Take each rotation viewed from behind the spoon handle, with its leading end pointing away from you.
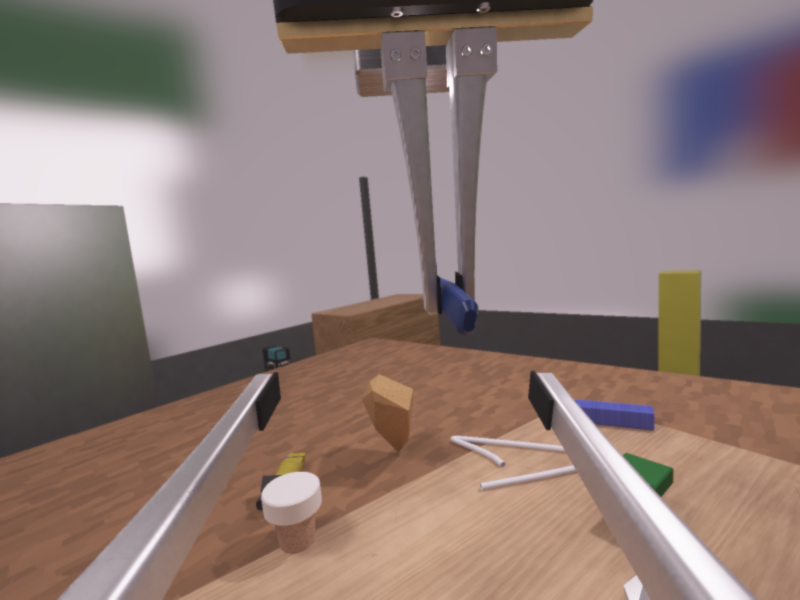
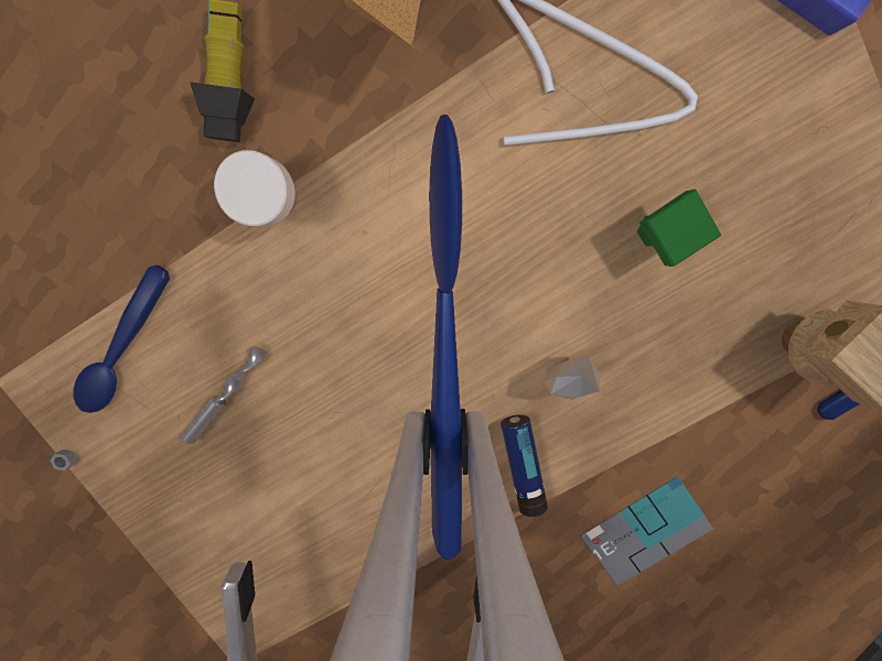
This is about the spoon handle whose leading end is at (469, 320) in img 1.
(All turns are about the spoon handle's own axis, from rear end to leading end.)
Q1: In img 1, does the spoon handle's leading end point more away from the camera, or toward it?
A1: toward

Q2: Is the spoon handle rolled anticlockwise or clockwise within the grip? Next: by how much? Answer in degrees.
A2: anticlockwise, 12°
